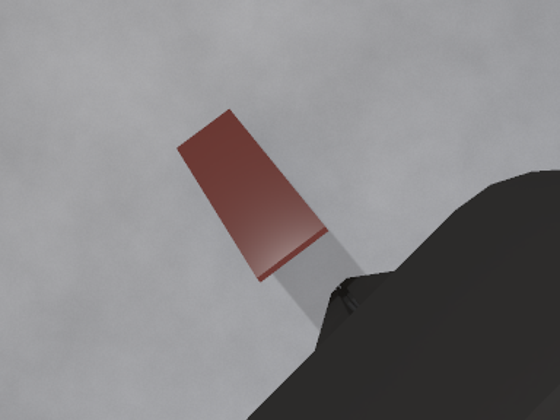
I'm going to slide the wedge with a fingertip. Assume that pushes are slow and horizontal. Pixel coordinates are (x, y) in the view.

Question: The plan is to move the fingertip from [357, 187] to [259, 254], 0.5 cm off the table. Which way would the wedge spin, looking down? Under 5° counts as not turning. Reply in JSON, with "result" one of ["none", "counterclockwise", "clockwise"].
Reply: {"result": "clockwise"}
